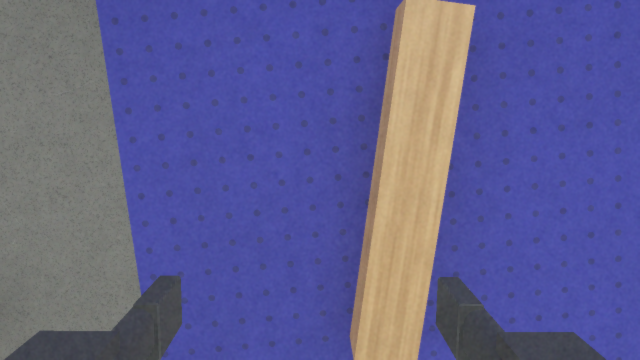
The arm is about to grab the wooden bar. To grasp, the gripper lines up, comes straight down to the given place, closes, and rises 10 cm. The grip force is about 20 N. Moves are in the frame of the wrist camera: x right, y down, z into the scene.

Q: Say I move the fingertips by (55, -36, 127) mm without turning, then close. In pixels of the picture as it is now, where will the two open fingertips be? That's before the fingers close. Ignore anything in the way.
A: (337, 184) and (477, 185)

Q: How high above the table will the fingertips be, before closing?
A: 5 mm

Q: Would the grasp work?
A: Yes.

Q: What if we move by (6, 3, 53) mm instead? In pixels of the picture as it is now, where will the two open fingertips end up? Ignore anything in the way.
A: (230, 277) and (421, 278)

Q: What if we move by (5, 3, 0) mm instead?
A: (199, 308) and (452, 309)

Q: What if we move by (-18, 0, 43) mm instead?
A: (168, 274) and (368, 275)

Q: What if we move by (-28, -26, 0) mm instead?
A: (94, 219) and (350, 221)

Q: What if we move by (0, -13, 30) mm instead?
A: (204, 248) and (417, 249)
